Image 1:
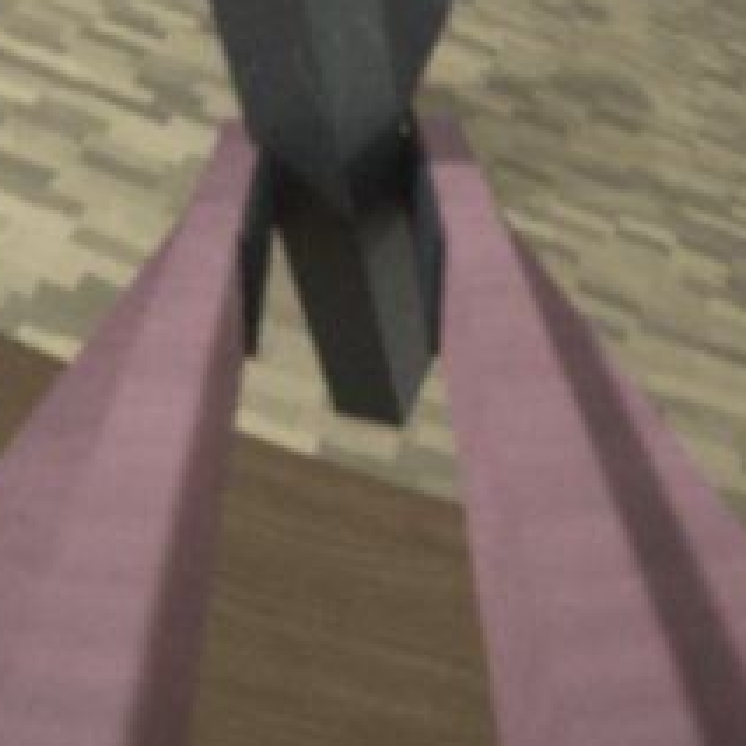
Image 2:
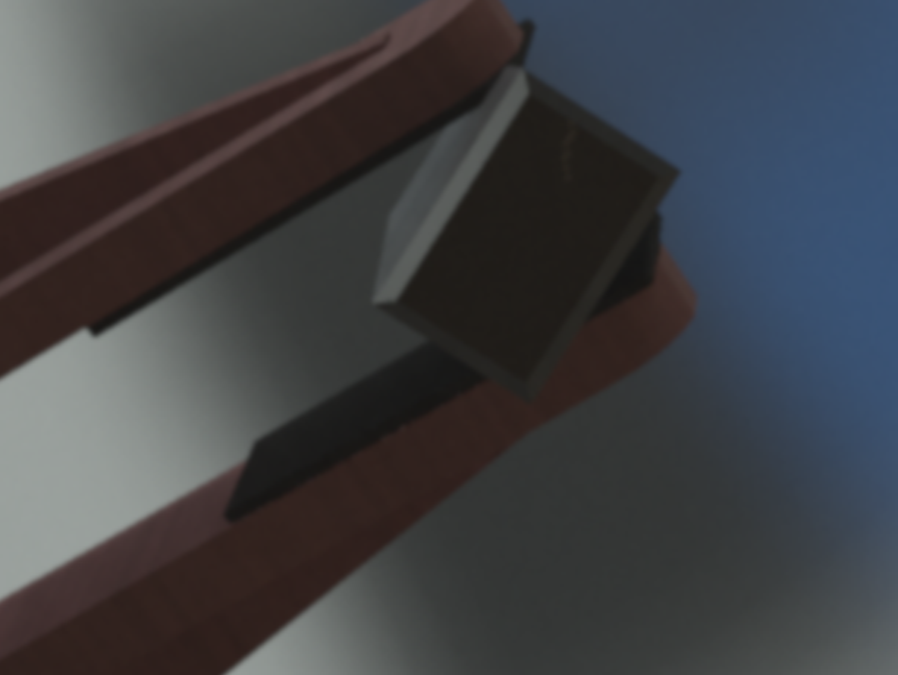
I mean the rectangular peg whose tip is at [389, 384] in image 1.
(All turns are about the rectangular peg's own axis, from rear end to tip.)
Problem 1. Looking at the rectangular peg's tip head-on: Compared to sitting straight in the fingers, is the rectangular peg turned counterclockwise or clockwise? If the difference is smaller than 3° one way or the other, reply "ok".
counterclockwise

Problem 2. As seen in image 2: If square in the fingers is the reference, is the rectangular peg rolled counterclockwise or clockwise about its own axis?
counterclockwise

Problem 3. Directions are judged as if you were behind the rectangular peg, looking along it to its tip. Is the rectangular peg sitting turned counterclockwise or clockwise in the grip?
clockwise

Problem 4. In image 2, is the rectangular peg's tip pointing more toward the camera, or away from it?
toward
